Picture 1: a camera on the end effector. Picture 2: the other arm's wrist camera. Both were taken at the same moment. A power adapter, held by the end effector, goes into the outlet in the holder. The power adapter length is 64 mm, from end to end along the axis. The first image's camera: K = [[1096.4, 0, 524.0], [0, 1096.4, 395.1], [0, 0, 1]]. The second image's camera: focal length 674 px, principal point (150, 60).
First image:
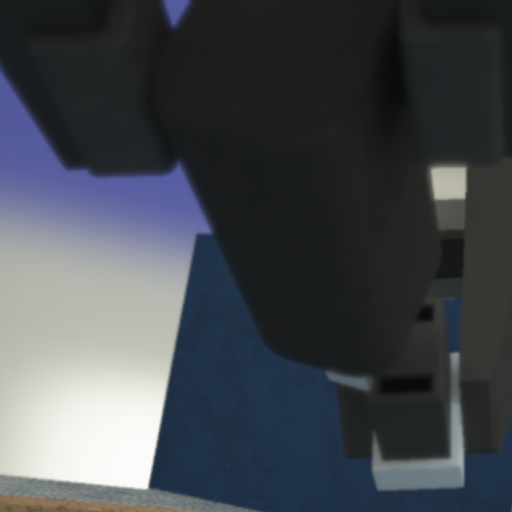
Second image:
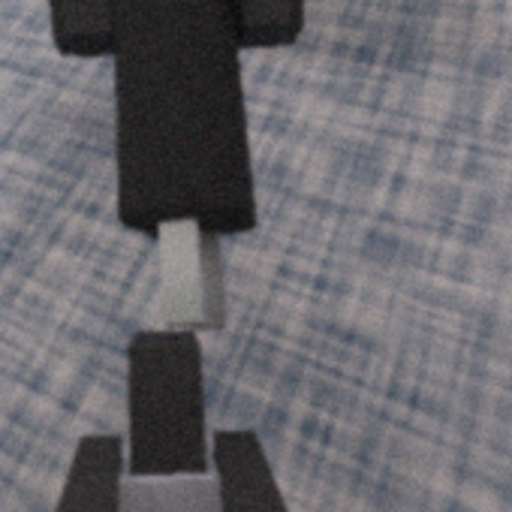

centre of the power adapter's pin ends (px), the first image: (367, 345)
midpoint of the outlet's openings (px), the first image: (406, 347)
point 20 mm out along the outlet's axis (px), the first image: (389, 260)
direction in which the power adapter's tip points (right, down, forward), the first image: [0.00, 0.42, 0.91]
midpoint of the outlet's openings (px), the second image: (163, 336)
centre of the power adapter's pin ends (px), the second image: (197, 327)
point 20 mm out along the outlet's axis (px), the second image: (158, 208)
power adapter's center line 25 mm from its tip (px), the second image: (187, 174)
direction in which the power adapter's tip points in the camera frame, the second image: [0.04, 0.91, -0.42]
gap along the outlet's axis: 1.1 mm
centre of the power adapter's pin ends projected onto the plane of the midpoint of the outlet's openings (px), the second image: (198, 335)
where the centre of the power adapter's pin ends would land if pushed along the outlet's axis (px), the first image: (368, 349)
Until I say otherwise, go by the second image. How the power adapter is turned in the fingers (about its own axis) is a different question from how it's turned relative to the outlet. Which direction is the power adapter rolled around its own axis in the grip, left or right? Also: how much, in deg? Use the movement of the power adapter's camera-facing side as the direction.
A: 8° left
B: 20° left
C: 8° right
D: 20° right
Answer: B
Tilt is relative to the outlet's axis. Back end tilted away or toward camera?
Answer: away
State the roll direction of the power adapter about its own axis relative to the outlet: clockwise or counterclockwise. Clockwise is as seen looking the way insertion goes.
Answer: clockwise
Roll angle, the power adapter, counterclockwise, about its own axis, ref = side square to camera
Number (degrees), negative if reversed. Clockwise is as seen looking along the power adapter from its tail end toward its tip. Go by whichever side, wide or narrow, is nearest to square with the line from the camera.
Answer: -18
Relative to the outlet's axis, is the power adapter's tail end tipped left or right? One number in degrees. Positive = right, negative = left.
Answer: -1
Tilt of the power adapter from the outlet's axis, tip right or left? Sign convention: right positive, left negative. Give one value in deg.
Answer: 1
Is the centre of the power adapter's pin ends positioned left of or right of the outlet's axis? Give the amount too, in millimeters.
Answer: 5.5 mm right
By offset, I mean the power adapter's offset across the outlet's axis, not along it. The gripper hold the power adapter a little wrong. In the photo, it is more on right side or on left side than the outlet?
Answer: Right side
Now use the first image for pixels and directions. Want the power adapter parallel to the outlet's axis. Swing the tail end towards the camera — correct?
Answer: no
